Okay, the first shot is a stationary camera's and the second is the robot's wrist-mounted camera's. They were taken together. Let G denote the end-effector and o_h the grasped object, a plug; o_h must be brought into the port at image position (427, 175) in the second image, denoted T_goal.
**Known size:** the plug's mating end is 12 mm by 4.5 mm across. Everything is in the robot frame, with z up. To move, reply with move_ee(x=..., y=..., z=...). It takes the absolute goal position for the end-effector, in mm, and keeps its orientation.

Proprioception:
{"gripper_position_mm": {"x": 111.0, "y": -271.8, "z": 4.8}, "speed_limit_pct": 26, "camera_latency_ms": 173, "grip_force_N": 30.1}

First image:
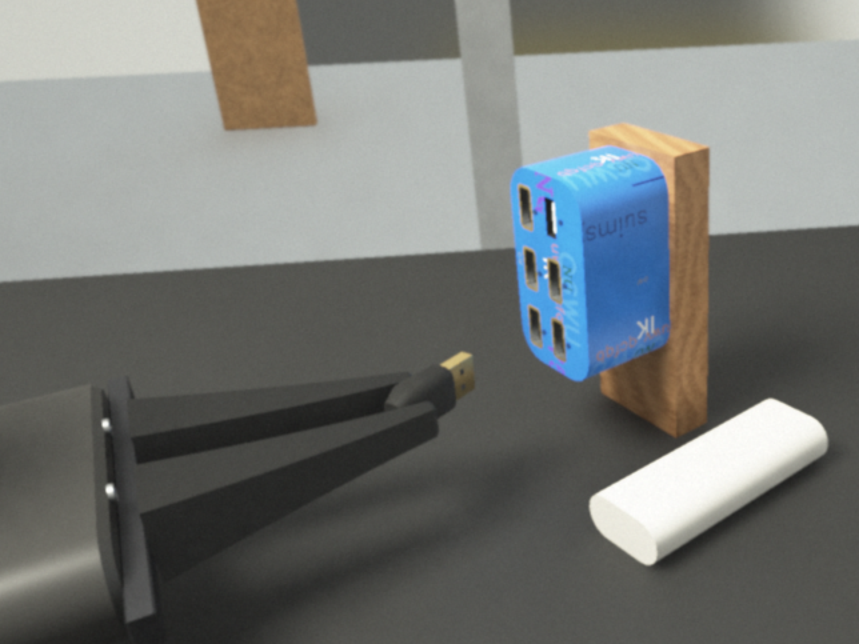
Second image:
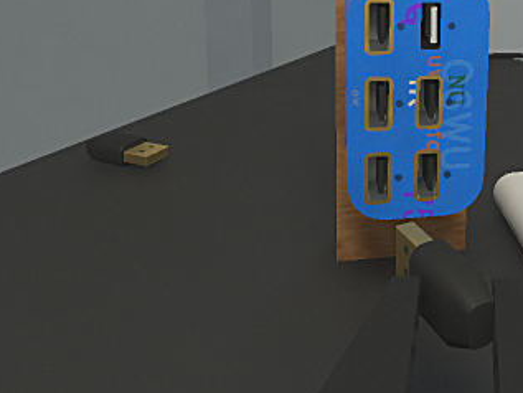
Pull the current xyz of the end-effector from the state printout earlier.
{"x": 111.0, "y": -271.8, "z": 4.8}
